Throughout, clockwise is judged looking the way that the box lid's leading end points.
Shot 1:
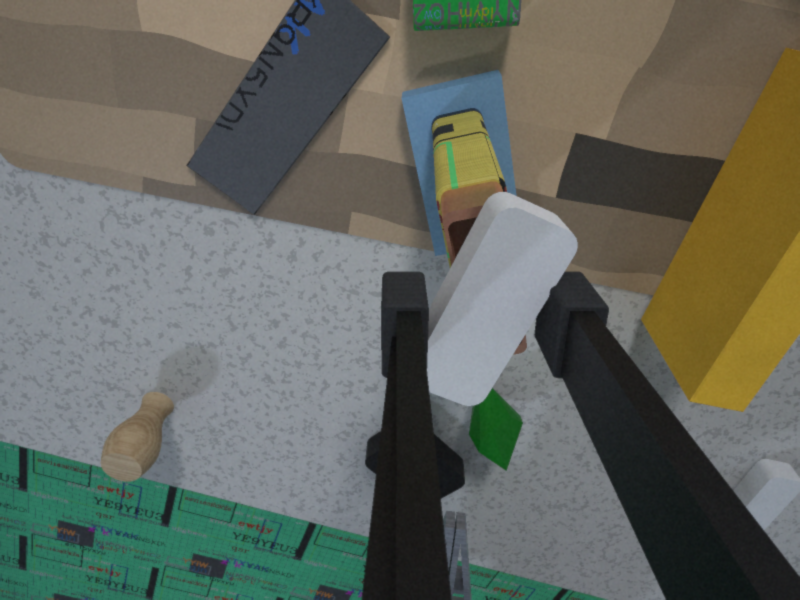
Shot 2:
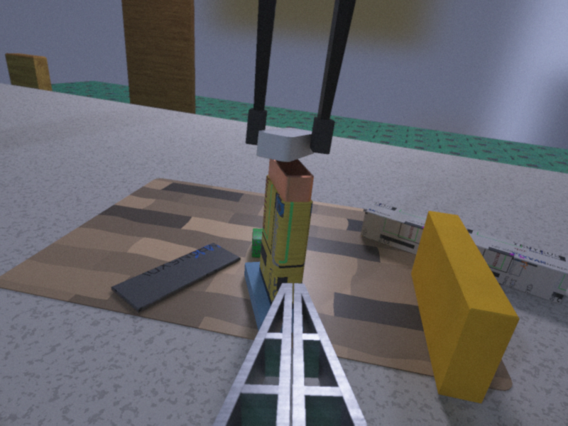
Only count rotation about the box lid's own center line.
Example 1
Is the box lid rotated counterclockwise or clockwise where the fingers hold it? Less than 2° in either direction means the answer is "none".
Clockwise
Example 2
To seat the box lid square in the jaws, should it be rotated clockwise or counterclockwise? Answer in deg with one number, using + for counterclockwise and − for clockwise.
24.0
